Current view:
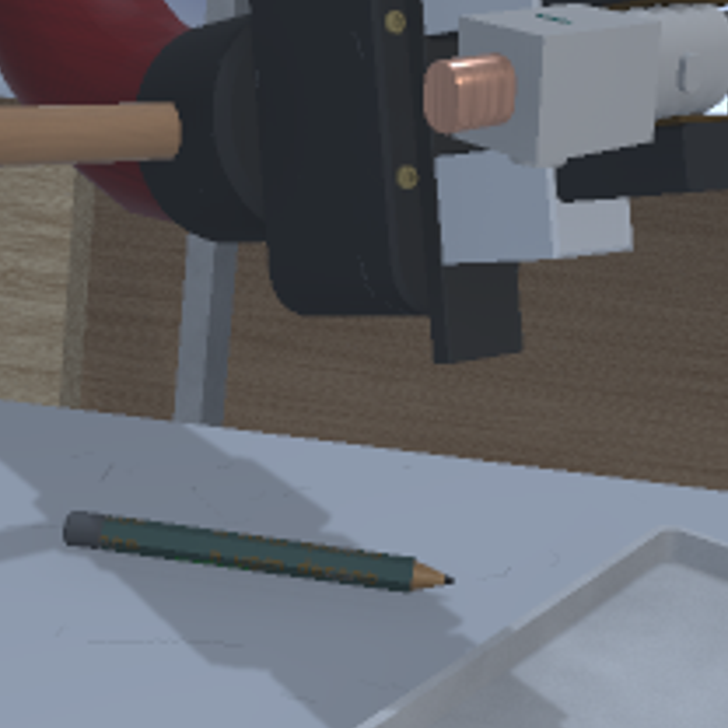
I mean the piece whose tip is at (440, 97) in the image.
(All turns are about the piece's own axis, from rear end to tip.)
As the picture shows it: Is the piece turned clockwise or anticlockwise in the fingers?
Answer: clockwise
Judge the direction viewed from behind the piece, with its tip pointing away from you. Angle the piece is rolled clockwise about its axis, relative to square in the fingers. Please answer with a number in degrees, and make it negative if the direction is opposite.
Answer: -17
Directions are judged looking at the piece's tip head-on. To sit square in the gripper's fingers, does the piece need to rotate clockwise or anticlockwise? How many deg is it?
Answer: anticlockwise, 17 deg
